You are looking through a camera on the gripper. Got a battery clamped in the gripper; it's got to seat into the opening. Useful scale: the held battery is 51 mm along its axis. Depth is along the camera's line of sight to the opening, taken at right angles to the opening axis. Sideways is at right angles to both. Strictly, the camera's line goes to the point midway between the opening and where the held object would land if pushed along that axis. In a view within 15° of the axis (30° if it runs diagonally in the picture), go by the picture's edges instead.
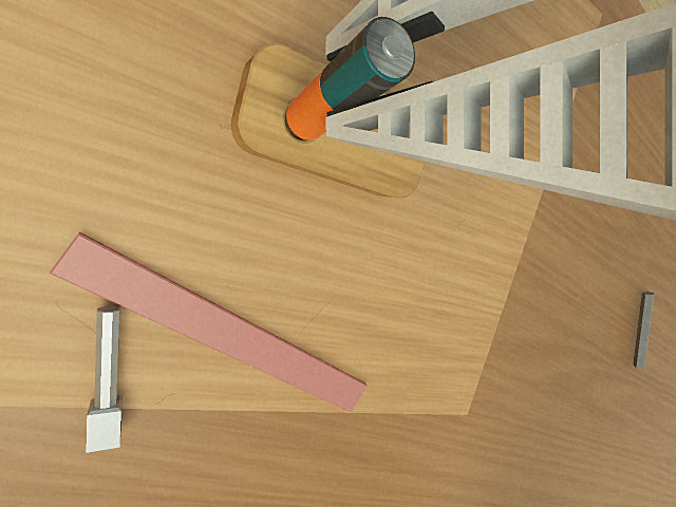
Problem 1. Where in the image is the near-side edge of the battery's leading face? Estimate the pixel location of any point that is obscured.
(287, 124)
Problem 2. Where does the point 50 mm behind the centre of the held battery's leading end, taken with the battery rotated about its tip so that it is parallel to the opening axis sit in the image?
(387, 95)
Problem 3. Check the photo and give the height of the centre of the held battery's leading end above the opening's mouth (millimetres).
16 mm
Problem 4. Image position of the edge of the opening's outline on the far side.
(321, 114)
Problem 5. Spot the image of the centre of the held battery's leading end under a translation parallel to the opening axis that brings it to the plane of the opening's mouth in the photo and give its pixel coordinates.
(290, 123)
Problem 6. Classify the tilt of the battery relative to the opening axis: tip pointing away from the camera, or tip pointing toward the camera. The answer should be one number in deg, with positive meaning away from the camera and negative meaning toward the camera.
-5
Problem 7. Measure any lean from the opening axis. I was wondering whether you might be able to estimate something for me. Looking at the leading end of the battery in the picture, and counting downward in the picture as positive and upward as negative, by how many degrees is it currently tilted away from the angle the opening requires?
+11°
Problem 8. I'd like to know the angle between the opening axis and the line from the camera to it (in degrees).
22 deg
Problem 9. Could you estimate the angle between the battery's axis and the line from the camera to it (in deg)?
29 deg
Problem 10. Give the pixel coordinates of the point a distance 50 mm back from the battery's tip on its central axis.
(390, 48)
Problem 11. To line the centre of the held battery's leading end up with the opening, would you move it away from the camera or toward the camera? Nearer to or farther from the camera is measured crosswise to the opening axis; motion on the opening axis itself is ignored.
away
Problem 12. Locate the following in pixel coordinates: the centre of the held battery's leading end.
(306, 119)
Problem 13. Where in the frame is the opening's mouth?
(304, 119)
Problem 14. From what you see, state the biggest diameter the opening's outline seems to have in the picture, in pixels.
42 px
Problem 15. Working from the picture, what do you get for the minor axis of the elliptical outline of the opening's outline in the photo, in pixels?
37 px
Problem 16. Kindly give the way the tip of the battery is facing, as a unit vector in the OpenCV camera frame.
[-0.45, 0.00, 0.89]
